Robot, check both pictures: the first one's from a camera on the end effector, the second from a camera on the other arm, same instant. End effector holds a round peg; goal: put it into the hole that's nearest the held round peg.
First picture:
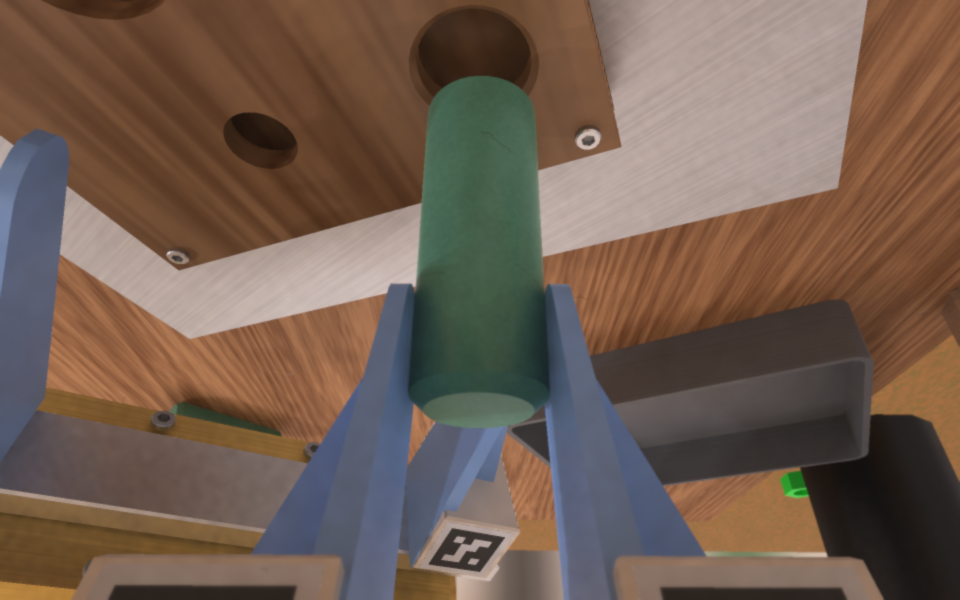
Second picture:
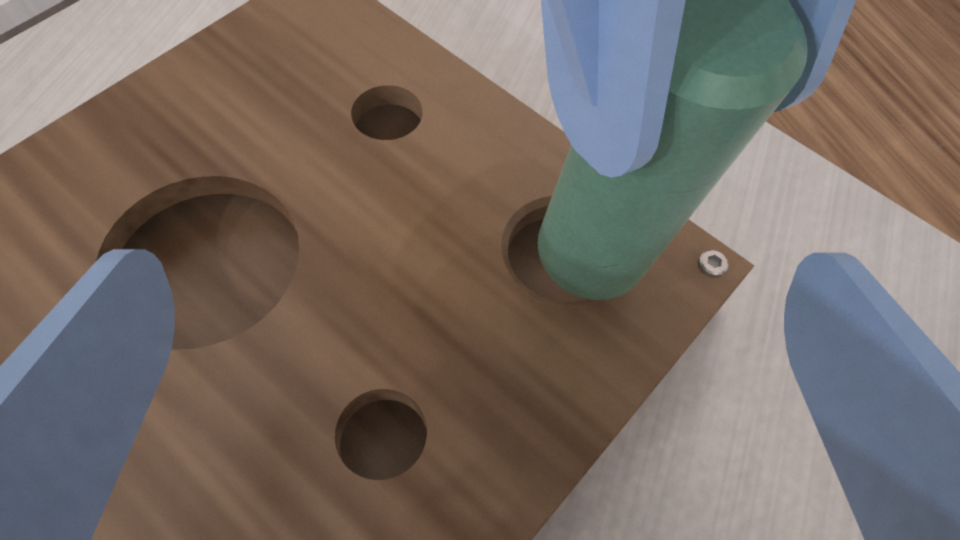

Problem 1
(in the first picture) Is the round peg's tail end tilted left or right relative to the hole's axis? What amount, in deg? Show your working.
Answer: Tip at [481, 111]
50 mm back along its center line: [479, 389]
If it were straight, that would be at [480, 373]
The difference has a component of 1.2 px left
At about 7.98 px/mm, that's 1.2 / 7.98 = 0.2 mm
Its tail end leans asin(0.2 / 50) = 0° that way
So: 0°

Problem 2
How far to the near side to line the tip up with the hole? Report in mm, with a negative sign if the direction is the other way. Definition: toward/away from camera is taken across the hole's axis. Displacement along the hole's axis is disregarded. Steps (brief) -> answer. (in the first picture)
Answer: The first picture: tip at [481, 111], hole at [473, 68]
The second picture: tip at [590, 252], hole at [564, 248]
Let g be the gap along the axis, d the offset away from the first picture's camera, and s the offset to the right in the first picture
s ≈ 1.4 mm
In the first picture it looks 6.7 mm out along the axis: 0.55 g + 0.83 d - 0.01 s = 6.7
In the second picture it looks 0.5 mm out along the axis: 0.52 g - 0.62 d + 0.59 s = 0.5
Solving: g = 5.0 mm, d = 4.8 mm
So: 4.8

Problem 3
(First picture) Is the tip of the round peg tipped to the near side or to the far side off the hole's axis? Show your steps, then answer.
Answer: If it were straight, the round peg would be seen about 37° from end-on
It's seen about 43° from end-on
Its tail end leans 43 - 37 = 6° to the far side, so its tip points to the near side
So: near side

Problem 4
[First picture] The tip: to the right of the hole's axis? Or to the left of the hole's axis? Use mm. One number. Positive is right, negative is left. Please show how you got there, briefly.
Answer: Tip at [481, 111], hole at [473, 68]
Gap along the axis ≈ 5.0 mm
Pushed straight in, it lands at [481, 92]
Its miss has a component of 8.1 px right
Scale that way ≈ 5.82 px/mm
Offset = 8.1 / 5.82 = 1.4 mm
So: 1.4
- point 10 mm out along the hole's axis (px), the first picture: [473, 106]
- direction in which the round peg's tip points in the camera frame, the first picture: [0.01, -0.87, 0.49]
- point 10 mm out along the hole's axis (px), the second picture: [573, 216]
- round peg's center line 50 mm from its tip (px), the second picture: [710, 37]
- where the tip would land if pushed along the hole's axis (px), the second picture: [585, 266]
